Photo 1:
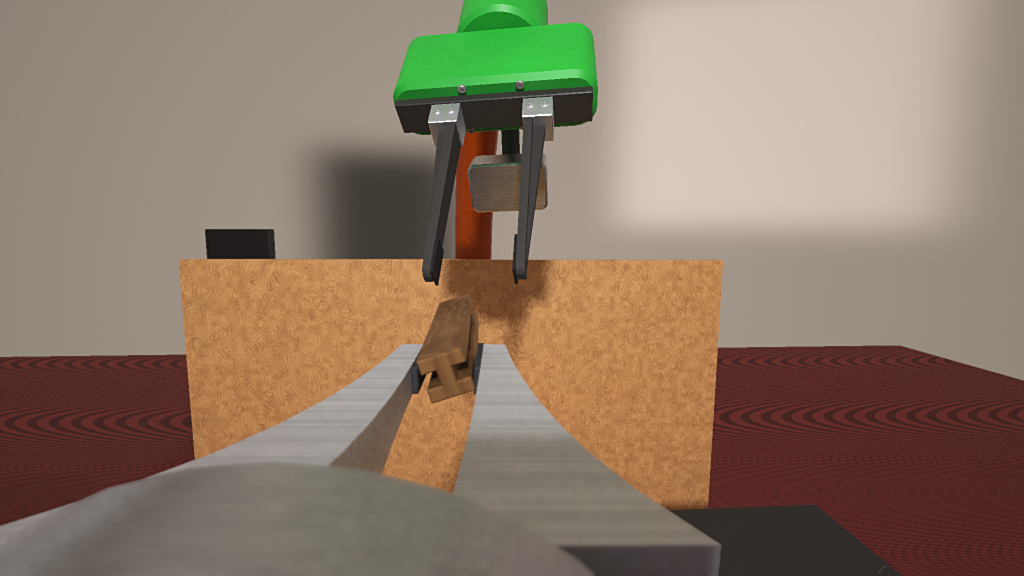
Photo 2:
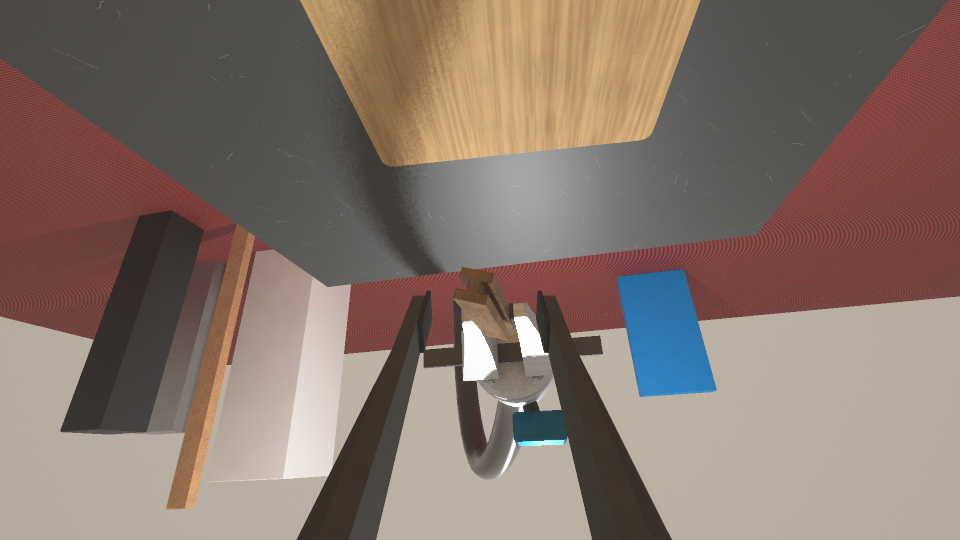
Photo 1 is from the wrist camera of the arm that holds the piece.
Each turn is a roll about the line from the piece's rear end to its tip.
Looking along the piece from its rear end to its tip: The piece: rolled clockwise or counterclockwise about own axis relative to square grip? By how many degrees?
18° counterclockwise
